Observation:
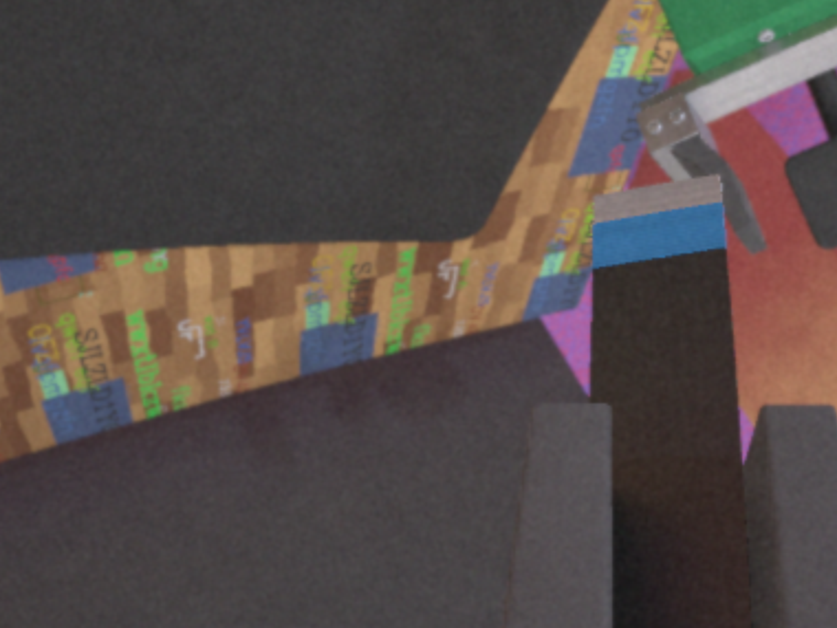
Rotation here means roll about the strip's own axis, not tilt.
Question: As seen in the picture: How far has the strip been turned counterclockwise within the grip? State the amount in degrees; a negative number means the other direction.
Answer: +16
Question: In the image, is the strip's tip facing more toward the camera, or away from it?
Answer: away
